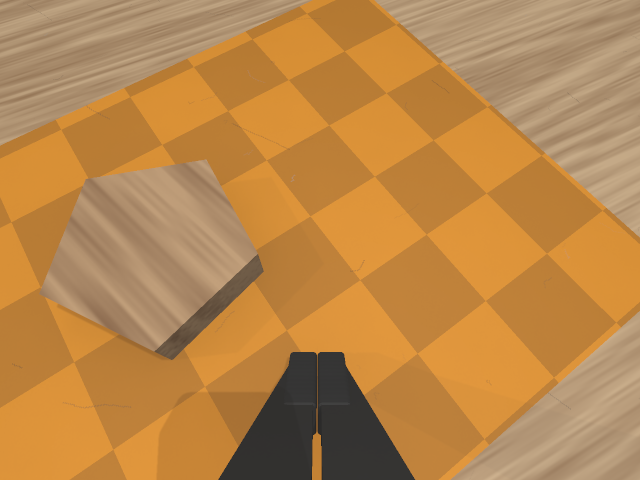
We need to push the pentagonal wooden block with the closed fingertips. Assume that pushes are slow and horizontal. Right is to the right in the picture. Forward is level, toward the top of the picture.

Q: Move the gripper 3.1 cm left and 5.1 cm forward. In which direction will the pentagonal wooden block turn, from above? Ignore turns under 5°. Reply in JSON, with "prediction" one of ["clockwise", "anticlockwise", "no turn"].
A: {"prediction": "anticlockwise"}

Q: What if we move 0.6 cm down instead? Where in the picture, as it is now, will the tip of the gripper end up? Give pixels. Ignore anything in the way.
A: (317, 367)

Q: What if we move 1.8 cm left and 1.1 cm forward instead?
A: (267, 335)
